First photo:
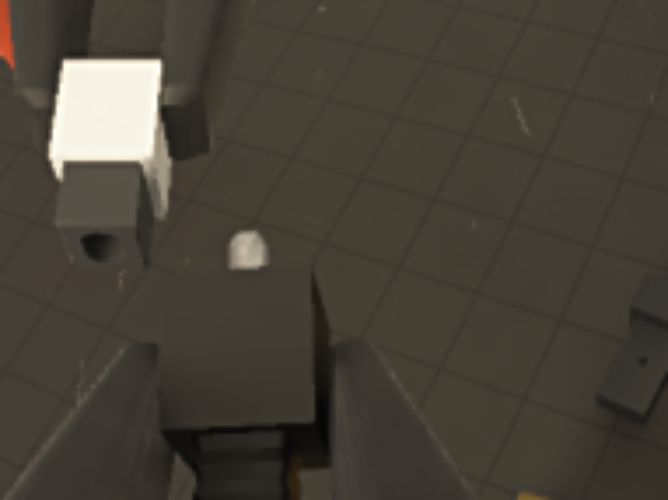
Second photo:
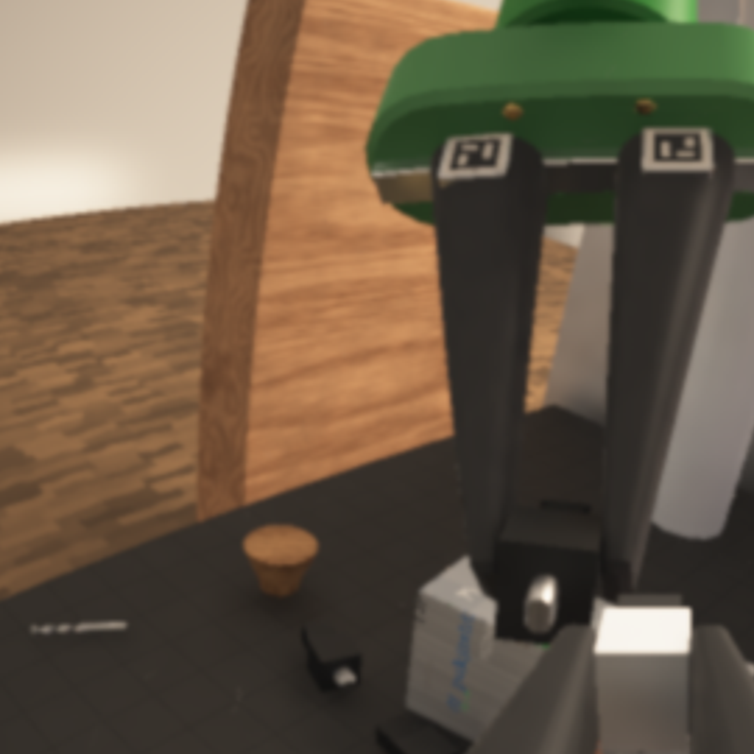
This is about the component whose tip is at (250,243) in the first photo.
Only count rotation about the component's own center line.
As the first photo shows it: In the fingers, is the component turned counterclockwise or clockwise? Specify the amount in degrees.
8° counterclockwise
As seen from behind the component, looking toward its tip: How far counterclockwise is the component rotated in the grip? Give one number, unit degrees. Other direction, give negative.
8
